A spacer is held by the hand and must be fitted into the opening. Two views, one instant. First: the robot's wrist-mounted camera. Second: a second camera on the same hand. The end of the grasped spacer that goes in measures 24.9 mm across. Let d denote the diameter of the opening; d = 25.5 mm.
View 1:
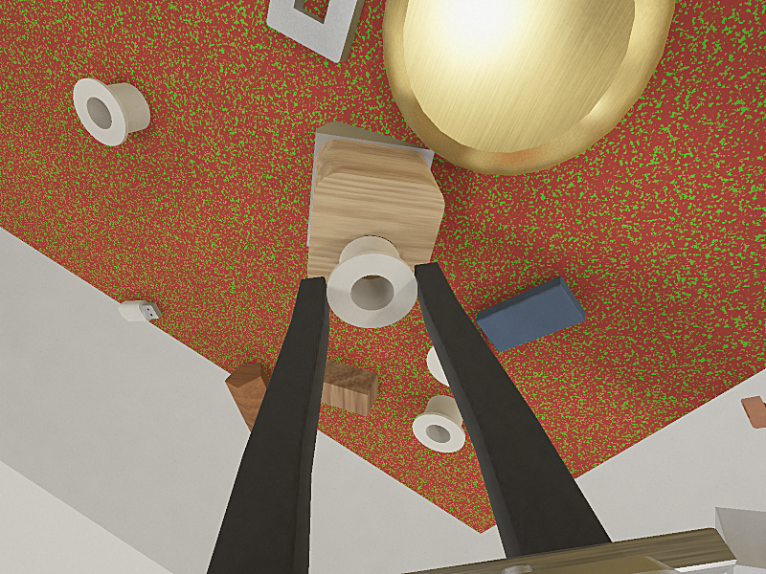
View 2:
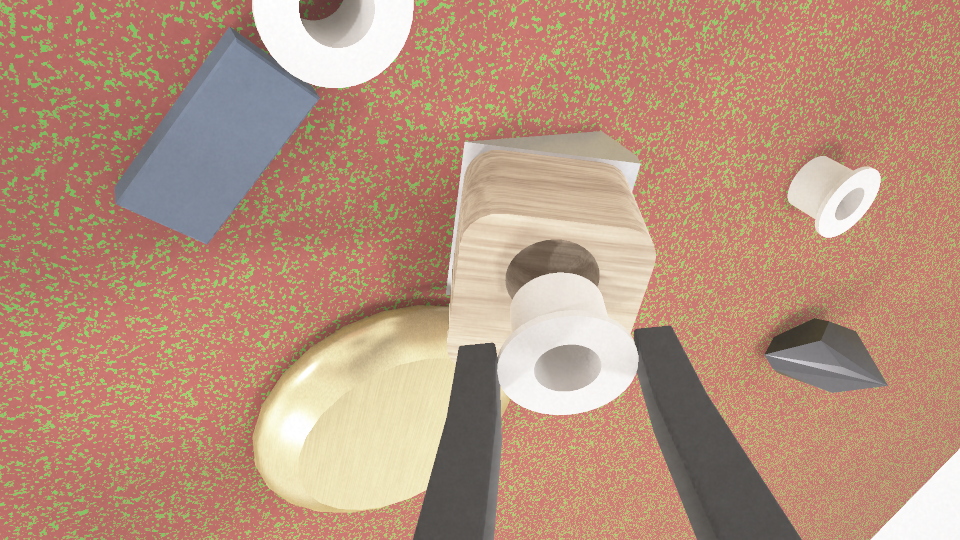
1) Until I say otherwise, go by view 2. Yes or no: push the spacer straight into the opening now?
No. Tilt the spacer's tail end 3 degrees closer to the camera, pivoting on its leading end. Shift the spacer 4.3 mm closer to the camera. Then push it straight in.
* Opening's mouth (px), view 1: [369, 261]
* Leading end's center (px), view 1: [369, 263]
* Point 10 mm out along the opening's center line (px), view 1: [371, 274]
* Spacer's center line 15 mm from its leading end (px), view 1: [371, 283]
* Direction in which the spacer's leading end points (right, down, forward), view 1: [-0.08, -0.58, 0.81]
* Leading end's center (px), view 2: [556, 309]
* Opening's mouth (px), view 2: [552, 279]
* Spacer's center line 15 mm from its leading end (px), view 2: [564, 350]
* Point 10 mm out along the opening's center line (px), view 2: [555, 302]
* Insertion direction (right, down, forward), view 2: [0.01, -0.57, 0.82]
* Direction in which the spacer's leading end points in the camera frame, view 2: [-0.02, -0.61, 0.79]
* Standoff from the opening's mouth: 7.8 mm
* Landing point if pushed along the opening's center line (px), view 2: [553, 291]
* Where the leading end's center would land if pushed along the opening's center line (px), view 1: [368, 252]
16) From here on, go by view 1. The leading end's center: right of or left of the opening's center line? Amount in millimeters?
0.1 mm left
